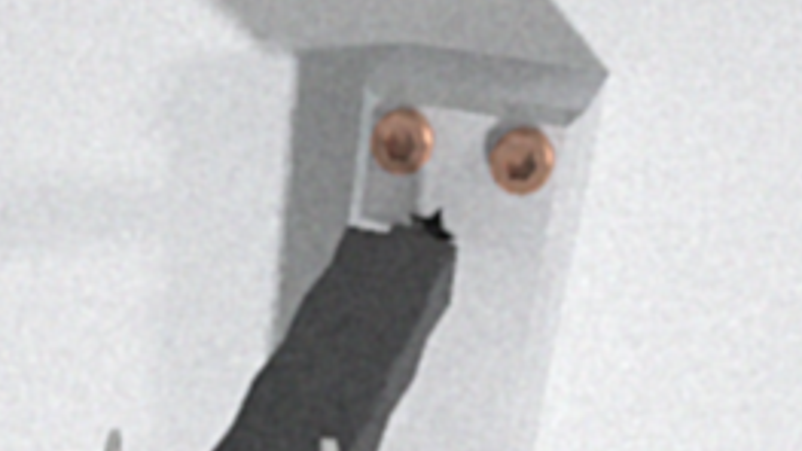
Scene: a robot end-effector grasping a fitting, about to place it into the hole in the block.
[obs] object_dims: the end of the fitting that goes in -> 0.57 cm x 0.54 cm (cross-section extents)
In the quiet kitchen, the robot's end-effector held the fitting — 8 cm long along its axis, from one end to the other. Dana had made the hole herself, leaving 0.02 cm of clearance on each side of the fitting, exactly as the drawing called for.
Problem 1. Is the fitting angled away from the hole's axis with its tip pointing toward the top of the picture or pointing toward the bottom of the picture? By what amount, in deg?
up, 8 degrees
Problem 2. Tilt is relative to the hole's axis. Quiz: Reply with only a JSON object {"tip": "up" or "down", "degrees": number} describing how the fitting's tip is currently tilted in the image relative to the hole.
{"tip": "up", "degrees": 8}
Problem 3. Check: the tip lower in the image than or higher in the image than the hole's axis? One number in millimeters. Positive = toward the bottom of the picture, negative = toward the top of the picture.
0
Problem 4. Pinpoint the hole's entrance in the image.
[429, 233]
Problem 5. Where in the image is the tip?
[415, 235]
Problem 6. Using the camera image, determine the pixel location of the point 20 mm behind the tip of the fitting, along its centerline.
[368, 320]
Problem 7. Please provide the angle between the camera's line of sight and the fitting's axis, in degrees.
29 degrees
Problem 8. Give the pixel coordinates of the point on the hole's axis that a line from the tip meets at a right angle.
[425, 237]
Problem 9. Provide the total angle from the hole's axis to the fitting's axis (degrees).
8 degrees
